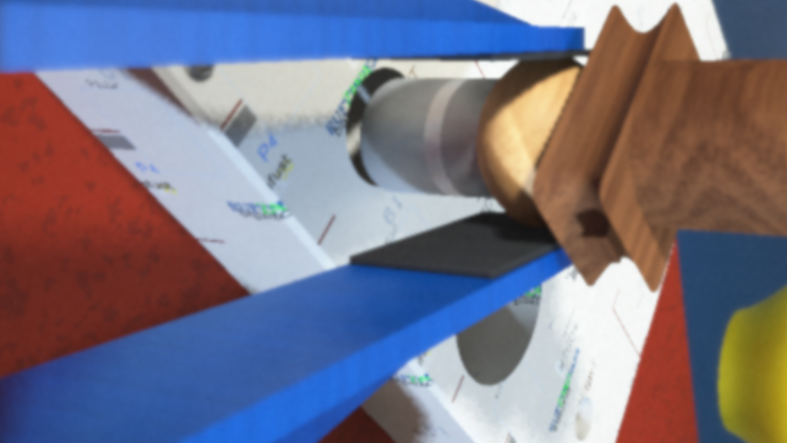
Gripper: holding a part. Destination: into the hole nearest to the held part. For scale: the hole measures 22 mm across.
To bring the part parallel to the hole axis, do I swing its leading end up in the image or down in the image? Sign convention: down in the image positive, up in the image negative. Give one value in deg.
0

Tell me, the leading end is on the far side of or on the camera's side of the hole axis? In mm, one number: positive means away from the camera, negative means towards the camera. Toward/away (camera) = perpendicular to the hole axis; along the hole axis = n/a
+1.8

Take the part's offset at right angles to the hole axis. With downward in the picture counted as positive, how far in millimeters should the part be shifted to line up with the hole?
-1.5 mm

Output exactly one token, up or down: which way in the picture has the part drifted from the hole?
down

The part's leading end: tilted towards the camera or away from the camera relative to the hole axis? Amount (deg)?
Away, 2°
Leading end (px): [396, 135]
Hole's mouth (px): [384, 126]
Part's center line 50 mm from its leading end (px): [640, 142]
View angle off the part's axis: 51°
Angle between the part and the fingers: 85°
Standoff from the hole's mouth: 1.3 mm
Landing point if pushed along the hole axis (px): [390, 134]
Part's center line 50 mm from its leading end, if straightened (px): [645, 144]
